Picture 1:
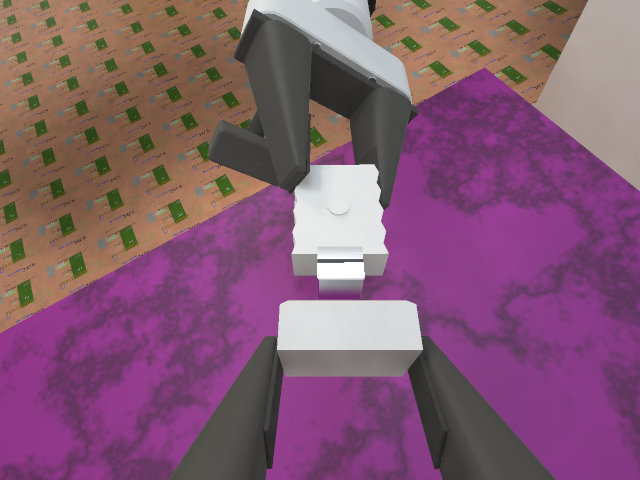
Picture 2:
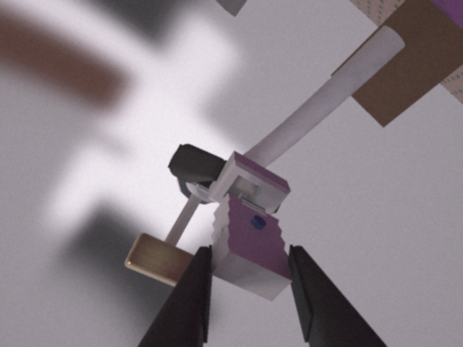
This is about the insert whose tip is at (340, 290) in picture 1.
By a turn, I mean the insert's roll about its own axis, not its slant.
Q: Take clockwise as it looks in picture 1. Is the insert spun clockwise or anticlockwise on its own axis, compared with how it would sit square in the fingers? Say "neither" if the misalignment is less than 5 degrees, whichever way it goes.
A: anticlockwise
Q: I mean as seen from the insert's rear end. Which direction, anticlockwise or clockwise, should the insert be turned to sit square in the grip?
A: anticlockwise
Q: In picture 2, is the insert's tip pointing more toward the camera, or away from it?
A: away
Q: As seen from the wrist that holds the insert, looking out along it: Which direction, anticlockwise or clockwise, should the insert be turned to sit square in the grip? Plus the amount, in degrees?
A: anticlockwise, 32.0 degrees
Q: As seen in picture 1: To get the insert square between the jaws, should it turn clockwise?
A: yes
